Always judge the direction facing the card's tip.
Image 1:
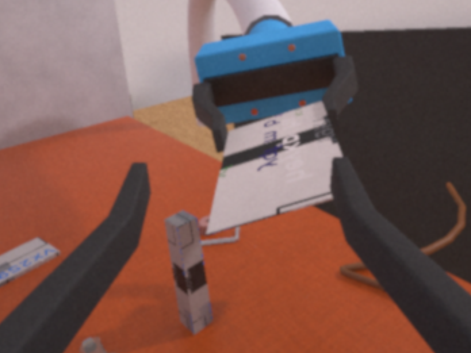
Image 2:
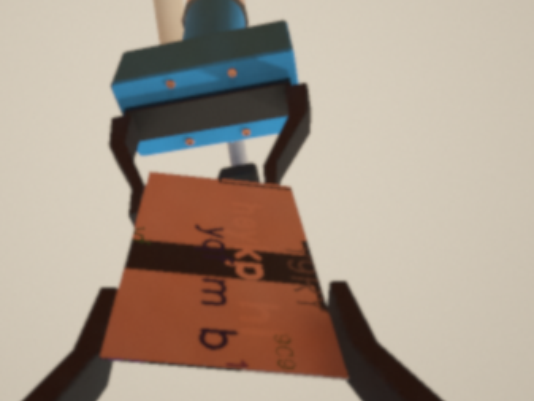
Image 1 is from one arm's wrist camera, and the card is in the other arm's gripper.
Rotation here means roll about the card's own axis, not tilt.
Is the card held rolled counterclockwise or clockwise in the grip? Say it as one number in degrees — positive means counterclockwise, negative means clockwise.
8.5

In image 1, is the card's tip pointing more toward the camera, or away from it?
Toward
